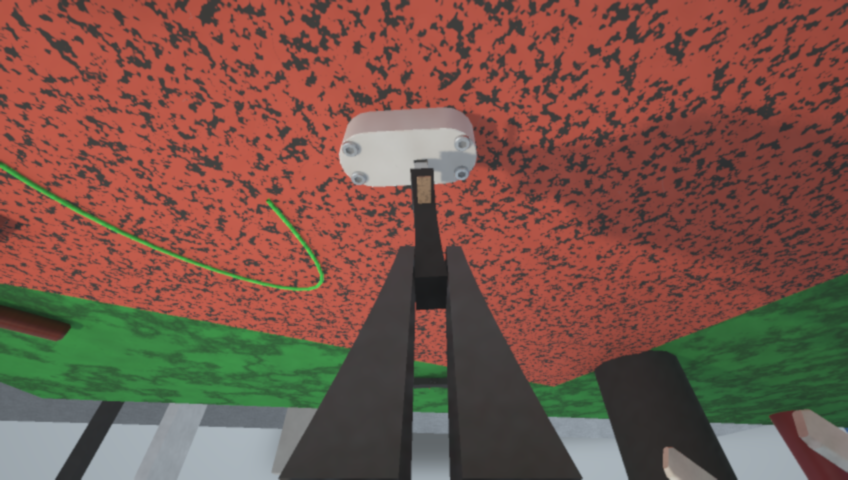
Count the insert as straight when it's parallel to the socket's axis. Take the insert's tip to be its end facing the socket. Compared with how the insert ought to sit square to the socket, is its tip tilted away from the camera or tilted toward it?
Away from the camera
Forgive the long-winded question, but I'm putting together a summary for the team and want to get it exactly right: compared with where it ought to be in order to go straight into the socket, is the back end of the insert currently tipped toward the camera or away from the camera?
Toward
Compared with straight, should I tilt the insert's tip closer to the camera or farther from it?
Closer to the camera.
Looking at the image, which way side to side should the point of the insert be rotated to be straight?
Right
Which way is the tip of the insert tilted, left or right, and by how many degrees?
Left, 3 degrees
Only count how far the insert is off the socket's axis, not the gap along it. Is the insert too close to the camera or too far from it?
Too close
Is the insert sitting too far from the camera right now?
No
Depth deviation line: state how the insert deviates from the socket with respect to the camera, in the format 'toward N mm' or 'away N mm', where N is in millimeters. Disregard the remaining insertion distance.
toward 1 mm
